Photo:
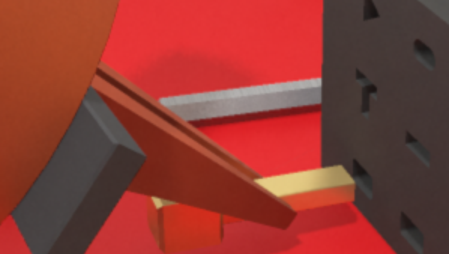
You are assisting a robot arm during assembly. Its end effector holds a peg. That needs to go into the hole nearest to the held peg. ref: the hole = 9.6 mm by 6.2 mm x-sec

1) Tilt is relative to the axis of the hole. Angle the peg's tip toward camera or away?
away

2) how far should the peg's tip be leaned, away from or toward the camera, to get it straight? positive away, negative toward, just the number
+2°

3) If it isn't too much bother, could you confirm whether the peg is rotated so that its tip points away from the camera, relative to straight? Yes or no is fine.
No

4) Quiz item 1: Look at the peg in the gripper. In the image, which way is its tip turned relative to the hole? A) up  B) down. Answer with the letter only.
B

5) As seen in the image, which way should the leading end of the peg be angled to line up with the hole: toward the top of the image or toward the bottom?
top
